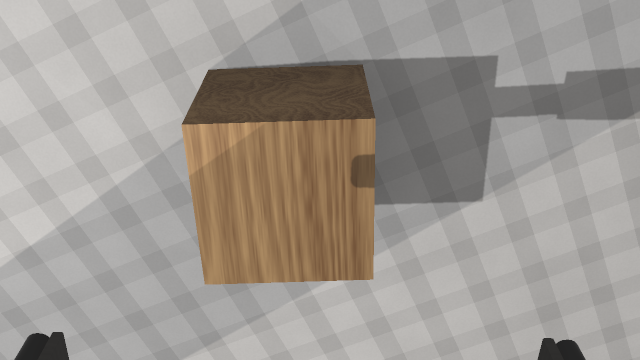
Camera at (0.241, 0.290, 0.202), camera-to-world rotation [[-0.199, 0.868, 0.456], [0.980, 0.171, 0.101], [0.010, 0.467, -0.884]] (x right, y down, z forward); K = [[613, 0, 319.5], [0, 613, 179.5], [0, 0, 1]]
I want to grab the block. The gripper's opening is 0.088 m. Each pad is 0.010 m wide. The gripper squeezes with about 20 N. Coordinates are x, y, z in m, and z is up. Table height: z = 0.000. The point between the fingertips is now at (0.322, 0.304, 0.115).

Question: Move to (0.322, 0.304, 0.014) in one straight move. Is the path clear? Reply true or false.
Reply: true

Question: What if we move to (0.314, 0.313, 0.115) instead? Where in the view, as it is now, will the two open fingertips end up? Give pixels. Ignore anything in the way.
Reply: (117, 324) and (596, 330)

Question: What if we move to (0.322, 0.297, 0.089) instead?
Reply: (77, 263) and (471, 268)

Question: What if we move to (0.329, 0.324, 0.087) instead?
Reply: (195, 300) and (565, 305)

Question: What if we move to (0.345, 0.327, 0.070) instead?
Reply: (212, 306) and (532, 310)
